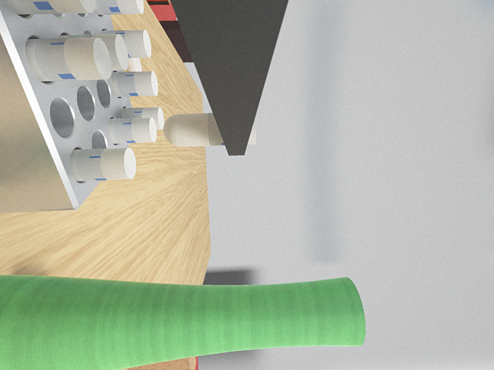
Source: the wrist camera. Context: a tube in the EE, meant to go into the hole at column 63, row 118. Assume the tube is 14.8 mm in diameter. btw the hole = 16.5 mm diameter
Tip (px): [163, 131]
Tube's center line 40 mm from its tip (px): [251, 128]
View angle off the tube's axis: 76°
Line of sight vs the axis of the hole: 60°
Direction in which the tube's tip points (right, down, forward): [-1.00, 0.04, -0.03]
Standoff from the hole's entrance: 40.3 mm
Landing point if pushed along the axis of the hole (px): [73, 134]

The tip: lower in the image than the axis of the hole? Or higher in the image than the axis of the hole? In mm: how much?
Lower, 7.0 mm

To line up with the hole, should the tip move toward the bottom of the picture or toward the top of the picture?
Up

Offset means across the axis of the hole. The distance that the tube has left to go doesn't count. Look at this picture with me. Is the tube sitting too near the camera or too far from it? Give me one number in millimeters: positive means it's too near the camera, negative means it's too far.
-5.3 mm

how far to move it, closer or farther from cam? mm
closer, 5.3 mm

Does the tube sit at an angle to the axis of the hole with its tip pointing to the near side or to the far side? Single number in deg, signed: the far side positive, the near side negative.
0
